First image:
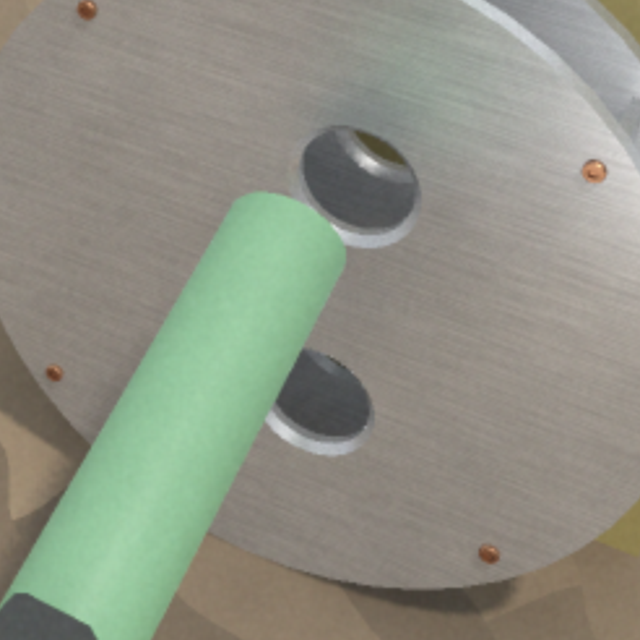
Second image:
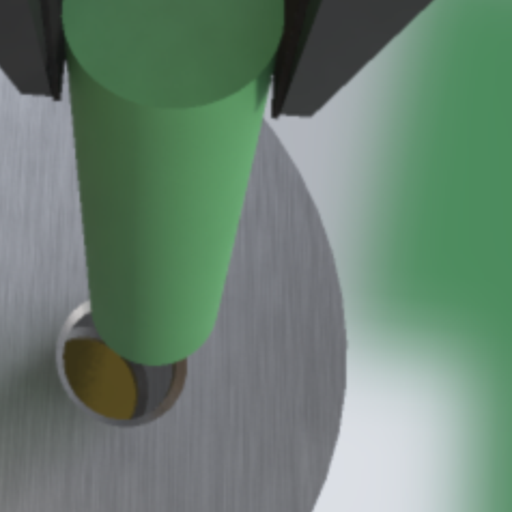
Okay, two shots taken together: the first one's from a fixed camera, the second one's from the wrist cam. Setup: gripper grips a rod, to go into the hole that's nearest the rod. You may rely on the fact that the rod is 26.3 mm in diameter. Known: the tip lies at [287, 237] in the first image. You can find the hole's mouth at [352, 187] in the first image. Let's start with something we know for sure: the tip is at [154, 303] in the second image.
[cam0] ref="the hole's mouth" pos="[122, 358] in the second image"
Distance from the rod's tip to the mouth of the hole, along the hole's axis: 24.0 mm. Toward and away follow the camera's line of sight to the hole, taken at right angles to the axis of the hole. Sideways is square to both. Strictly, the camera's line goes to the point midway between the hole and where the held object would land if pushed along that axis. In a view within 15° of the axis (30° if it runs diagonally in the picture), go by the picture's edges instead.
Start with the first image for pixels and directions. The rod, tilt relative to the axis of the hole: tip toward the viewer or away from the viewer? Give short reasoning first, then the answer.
Tip at [287, 237]
50 mm back along its center line: [185, 422]
If it were straight, that would be at [190, 372]
The difference has a component of 50.8 px away from the viewer
At about 3.71 px/mm, that's 50.8 / 3.71 = 13.7 mm
Its tail end leans asin(13.7 / 50) = 16° that way, so its tip points toward the viewer
Answer: Toward

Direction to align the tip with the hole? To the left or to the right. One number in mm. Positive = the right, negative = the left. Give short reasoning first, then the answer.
Tip at [287, 237], hole at [352, 187]
Gap along the axis ≈ 24.0 mm
Pushed straight in, it lands at [327, 180]
Its miss has a component of 24.8 px to the left
Scale that way ≈ 4.69 px/mm
Offset = 24.8 / 4.69 = 5.3 mm
Answer: +5.3

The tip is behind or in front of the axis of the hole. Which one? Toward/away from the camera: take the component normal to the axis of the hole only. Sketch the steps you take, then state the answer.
The first image: tip at [287, 237], hole at [352, 187]
The second image: tip at [154, 303], hole at [122, 358]
Let g be the gap along the axis, d the offset away from the first image's camera, and s the offset to the right in the first image
s ≈ -5.3 mm
In the first image it looks 16.2 mm out along the axis: 0.6 g + 0.8 d + 0.01 s = 16.2
In the second image it looks 12.2 mm out along the axis: 0.37 g - 0.42 d - 0.83 s = 12.2
Solving: g = 23.8 mm, d = 2.4 mm
Answer: Behind

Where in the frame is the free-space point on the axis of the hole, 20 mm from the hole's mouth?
[320, 234]

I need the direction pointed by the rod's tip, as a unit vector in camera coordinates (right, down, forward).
[0.50, -0.66, 0.56]

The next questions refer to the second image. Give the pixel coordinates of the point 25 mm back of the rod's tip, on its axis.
[156, 262]

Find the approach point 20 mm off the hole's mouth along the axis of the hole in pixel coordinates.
[150, 336]

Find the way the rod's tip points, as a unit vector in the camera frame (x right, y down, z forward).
[0.00, 0.36, 0.93]

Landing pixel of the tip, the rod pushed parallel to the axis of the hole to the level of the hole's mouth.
[121, 333]
